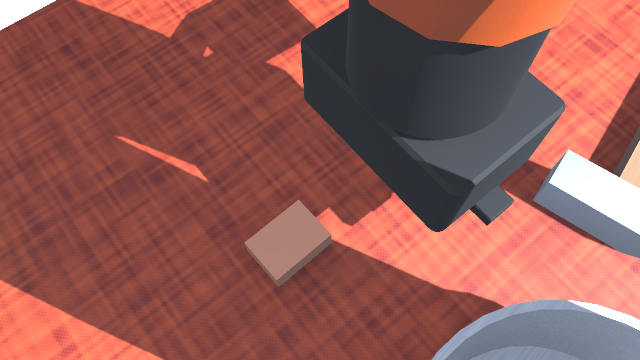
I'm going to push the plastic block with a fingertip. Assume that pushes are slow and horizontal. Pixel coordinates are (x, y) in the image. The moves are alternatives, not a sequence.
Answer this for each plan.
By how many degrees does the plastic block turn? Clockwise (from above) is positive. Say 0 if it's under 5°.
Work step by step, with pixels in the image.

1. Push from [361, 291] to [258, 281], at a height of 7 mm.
Center of mass: [288, 242]
Looking along the push, its line passes 19 mm left of the center of mass.
Pushing on the left turns it clockwise.
Answer: 36

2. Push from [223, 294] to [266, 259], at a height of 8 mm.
Center of mass: [288, 242]
The line of the push goes through the center of mass.
That leaves almost no lever to turn it.
Answer: 0

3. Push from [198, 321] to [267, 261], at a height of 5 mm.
Center of mass: [288, 242]
The line of the push goes through the center of mass.
That leaves almost no lever to turn it.
Answer: 0

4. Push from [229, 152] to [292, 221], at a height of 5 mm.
Center of mass: [288, 242]
Looking along the push, its line passes 8 mm left of the center of mass.
Pushing on the left turns it clockwise.
Answer: 28

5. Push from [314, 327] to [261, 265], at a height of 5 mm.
Center of mass: [288, 242]
Looking along the push, its line passes 16 mm left of the center of mass.
Pushing on the left turns it clockwise.
Answer: 54
